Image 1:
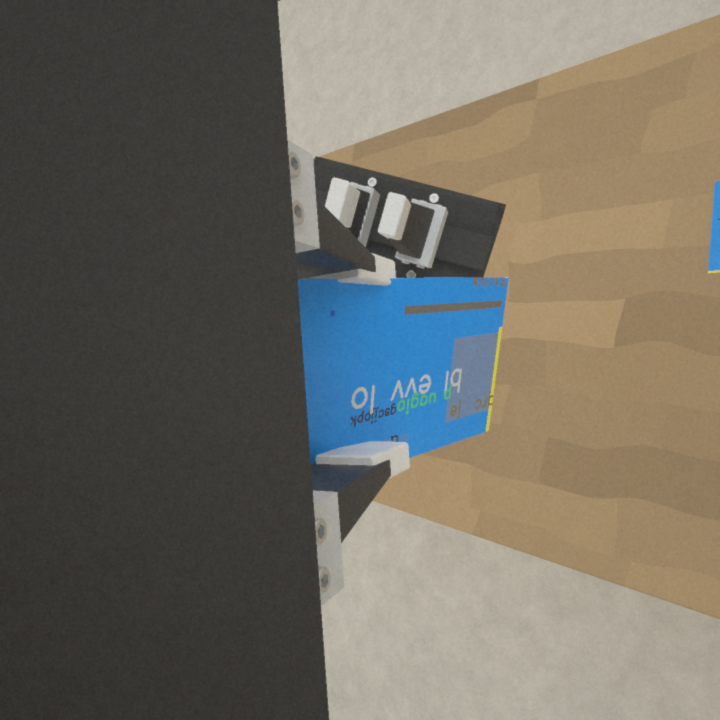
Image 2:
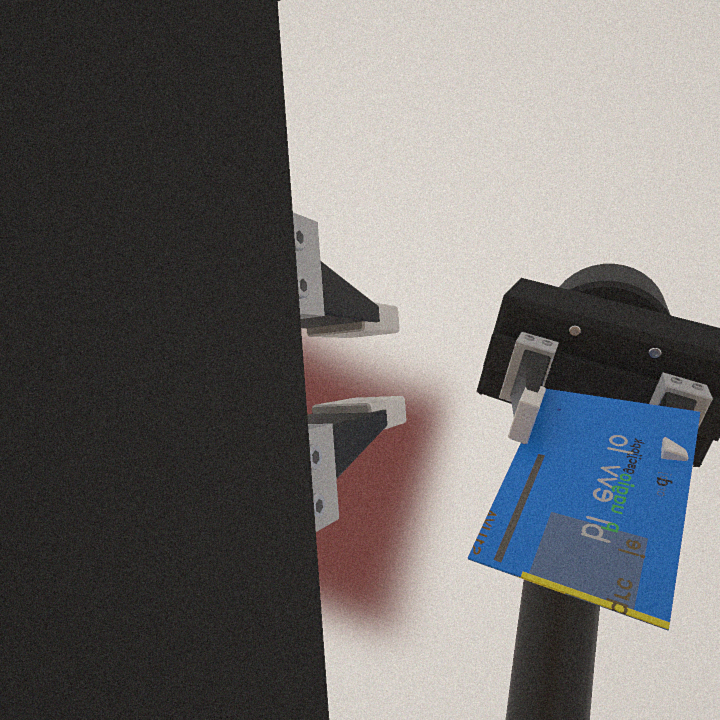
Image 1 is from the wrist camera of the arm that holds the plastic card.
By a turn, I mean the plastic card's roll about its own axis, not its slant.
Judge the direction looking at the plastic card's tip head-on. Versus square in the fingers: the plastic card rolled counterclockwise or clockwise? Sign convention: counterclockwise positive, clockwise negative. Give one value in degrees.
+16

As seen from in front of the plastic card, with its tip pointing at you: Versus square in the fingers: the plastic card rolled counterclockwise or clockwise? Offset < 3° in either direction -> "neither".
counterclockwise
